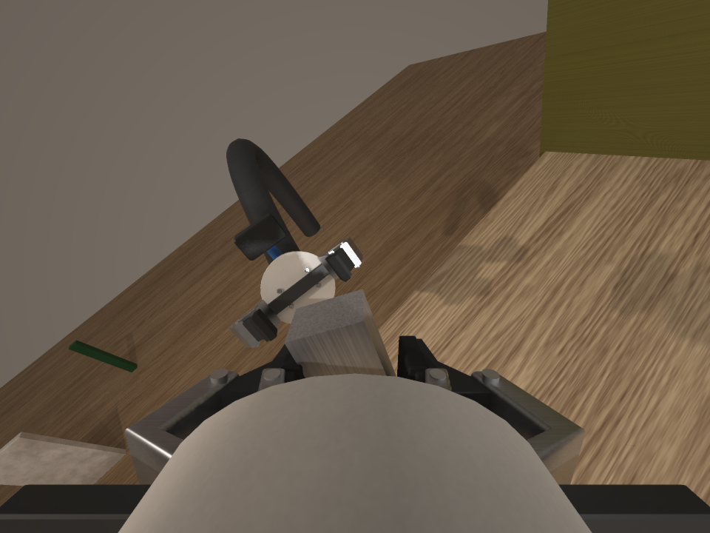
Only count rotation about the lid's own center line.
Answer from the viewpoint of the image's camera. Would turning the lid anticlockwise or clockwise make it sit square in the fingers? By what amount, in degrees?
clockwise, 19°
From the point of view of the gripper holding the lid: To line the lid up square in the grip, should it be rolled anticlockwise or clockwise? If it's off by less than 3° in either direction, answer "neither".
clockwise
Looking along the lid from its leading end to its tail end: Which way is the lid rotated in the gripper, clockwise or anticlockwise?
clockwise
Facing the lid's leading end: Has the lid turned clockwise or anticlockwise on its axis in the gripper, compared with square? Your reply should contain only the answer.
clockwise
